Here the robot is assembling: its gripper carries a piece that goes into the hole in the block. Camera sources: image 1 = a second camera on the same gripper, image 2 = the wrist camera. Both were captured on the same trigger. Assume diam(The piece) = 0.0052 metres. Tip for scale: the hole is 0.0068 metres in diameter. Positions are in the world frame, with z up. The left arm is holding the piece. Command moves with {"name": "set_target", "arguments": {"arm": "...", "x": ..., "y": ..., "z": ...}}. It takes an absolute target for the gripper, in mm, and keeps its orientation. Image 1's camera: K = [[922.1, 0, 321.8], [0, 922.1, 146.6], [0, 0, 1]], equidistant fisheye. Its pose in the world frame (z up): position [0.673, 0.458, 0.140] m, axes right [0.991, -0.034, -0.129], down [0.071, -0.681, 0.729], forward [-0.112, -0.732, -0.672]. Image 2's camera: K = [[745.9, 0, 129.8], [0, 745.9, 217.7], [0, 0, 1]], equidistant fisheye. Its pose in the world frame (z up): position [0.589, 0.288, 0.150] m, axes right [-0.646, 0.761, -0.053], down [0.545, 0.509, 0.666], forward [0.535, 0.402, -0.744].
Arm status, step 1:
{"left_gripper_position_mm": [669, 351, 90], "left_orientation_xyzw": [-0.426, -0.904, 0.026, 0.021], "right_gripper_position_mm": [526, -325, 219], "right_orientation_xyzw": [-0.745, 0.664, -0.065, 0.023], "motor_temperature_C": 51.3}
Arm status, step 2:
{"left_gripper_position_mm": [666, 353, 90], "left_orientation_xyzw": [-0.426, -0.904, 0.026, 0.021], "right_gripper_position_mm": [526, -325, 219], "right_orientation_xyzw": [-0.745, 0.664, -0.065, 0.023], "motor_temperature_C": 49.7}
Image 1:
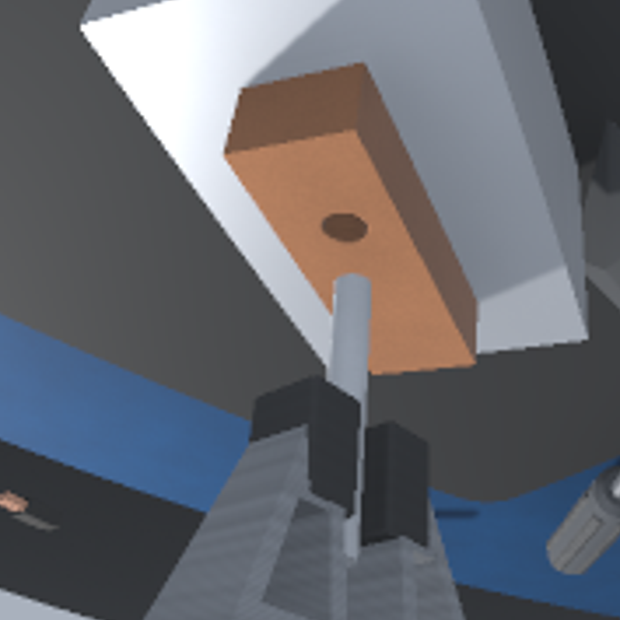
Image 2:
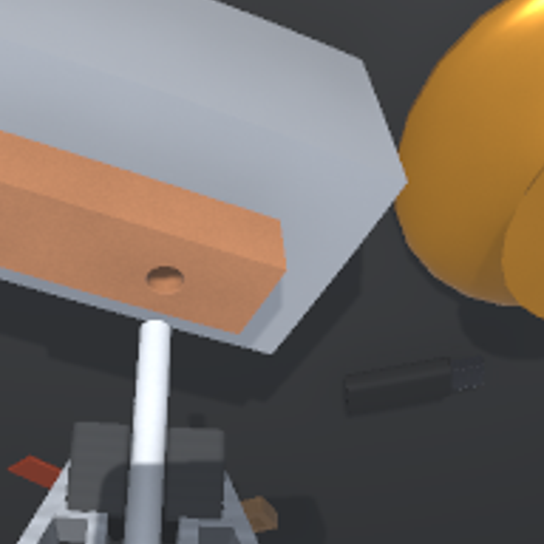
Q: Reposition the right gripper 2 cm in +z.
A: {"name": "set_target", "arguments": {"arm": "right", "x": 526, "y": -325, "z": 239}}
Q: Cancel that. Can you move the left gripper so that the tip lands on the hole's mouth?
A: {"name": "set_target", "arguments": {"arm": "left", "x": 664, "y": 353, "z": 80}}
